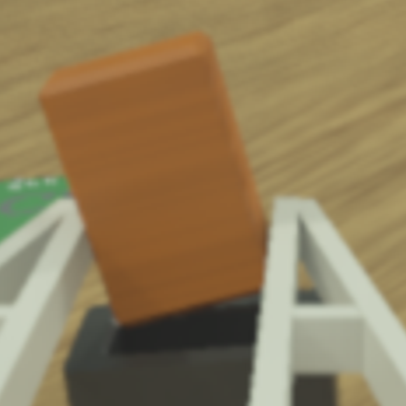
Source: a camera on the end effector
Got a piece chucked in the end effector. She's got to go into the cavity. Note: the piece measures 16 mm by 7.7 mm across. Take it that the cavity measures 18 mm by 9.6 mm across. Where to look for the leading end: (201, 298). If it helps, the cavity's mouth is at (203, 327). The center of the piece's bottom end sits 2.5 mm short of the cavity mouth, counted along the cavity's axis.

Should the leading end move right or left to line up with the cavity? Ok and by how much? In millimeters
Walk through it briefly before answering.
Leading end at (201, 298), cavity at (203, 327)
Gap along the axis ≈ 2.5 mm
Pushed straight in, it lands at (203, 321)
Its miss has a component of 1.7 px right
Scale that way ≈ 10.25 px/mm
Offset = 1.7 / 10.25 = 0.2 mm
Final answer: Left, 0.2 mm
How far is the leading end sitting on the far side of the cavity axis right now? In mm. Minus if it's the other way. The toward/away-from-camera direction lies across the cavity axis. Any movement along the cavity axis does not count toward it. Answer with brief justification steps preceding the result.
Leading end at (201, 298), cavity at (203, 327)
Gap along the axis ≈ 2.5 mm
Pushed straight in, it lands at (203, 321)
Its miss has a component of 5.8 px farther from the camera
Scale that way ≈ 3.84 px/mm
Offset = 5.8 / 3.84 = 1.5 mm
Final answer: 1.5
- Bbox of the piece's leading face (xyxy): [128, 269, 272, 327]
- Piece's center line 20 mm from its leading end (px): (139, 106)
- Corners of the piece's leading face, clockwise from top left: (135, 304), (272, 269), (269, 291), (128, 327)
